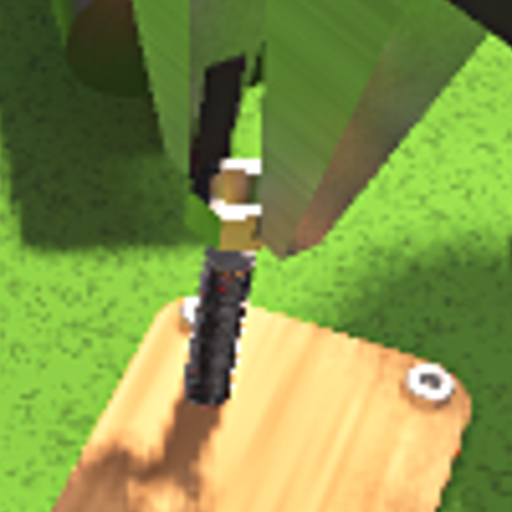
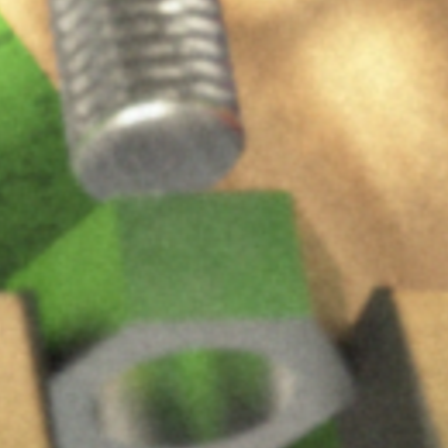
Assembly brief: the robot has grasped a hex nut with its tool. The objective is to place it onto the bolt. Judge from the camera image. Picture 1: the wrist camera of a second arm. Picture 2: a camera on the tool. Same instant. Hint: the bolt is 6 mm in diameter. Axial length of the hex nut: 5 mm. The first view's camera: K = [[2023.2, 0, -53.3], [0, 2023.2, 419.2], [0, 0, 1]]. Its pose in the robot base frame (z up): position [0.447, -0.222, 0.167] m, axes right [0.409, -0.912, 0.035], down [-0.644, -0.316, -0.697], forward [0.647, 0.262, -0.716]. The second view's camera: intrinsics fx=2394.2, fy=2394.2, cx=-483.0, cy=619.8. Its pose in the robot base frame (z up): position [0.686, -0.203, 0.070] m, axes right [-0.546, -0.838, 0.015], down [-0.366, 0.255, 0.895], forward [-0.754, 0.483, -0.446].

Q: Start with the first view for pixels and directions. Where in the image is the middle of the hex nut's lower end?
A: (233, 224)

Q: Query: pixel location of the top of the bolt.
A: (230, 254)

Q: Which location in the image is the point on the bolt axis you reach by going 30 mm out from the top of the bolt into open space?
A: (270, 29)

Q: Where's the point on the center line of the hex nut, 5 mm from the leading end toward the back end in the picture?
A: (239, 188)

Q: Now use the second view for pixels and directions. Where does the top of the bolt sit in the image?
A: (159, 160)

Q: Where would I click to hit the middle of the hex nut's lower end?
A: (172, 270)

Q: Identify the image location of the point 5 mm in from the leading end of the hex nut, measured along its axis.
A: (190, 397)

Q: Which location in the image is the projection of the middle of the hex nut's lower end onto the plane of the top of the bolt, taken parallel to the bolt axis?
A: (154, 163)

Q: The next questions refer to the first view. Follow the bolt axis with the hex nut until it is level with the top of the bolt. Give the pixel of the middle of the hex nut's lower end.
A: (228, 254)

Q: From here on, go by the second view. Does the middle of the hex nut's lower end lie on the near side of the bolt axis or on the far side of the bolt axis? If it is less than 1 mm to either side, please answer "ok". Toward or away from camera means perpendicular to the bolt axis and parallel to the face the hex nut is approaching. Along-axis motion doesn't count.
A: ok

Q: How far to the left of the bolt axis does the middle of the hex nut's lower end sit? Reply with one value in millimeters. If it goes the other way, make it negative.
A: 0.2

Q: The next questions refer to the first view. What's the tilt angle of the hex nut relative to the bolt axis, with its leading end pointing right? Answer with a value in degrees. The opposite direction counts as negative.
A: 1
